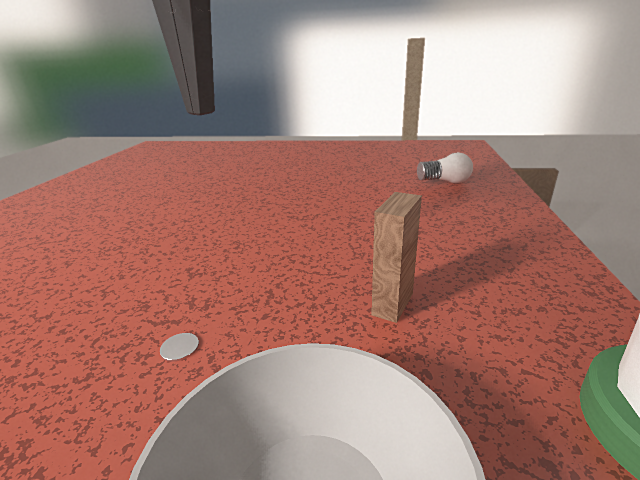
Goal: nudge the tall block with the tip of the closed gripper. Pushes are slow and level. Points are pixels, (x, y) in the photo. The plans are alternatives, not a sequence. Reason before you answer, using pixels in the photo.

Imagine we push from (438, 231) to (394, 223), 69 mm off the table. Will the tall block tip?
Center of mass: (395, 257)
The push is 69 mm up, and the edge of the base is 10 mm past the center of mass.
Tipping takes table friction over about 0.1, and most tables have more.
Answer: Yes

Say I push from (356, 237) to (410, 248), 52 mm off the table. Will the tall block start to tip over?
Center of mass: (395, 257)
The push is 52 mm up, and the edge of the base is 10 mm past the center of mass.
Tipping takes table friction over about 0.2, and most tables have more.
Answer: Yes.
